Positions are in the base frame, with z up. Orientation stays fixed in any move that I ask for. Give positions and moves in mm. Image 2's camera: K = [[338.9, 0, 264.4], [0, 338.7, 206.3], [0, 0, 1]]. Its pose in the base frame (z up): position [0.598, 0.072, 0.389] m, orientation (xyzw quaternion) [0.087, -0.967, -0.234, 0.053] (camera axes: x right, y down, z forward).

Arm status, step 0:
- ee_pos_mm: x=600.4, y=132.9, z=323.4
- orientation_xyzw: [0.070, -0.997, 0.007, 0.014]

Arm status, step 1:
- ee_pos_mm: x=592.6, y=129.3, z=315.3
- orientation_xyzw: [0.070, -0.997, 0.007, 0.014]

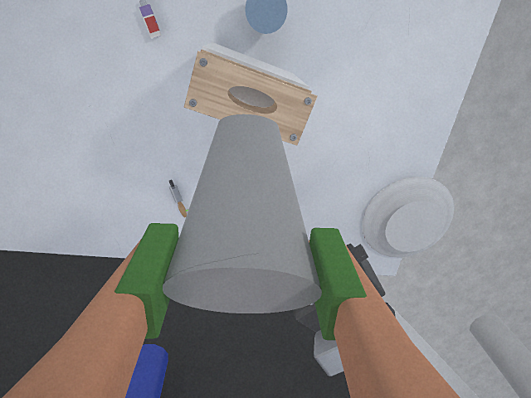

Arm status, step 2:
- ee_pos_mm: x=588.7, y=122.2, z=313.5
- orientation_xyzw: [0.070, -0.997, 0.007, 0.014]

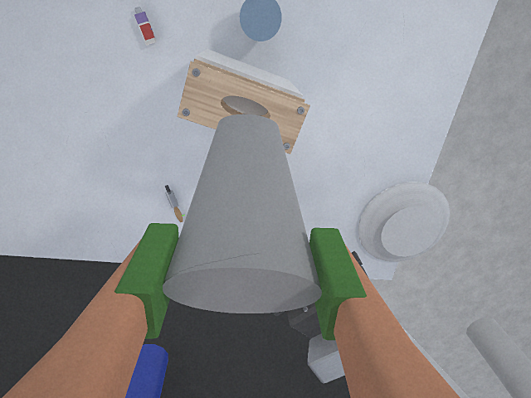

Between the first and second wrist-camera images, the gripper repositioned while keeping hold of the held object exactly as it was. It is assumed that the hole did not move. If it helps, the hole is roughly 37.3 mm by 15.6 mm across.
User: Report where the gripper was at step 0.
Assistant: x=600.4, y=132.9, z=323.4

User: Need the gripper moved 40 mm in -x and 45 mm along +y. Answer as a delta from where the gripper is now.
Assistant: x=-40.0, y=45.0, z=0.0
